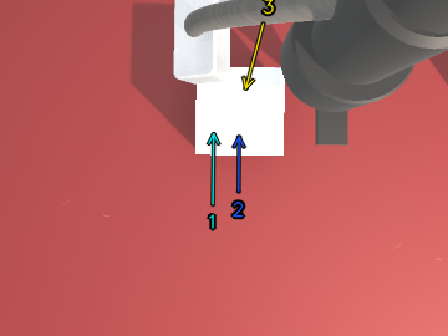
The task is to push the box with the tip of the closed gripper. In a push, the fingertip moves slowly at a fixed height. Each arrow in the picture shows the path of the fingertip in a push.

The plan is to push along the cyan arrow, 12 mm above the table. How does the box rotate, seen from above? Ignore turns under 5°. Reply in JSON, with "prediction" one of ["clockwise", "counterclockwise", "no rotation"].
{"prediction": "clockwise"}
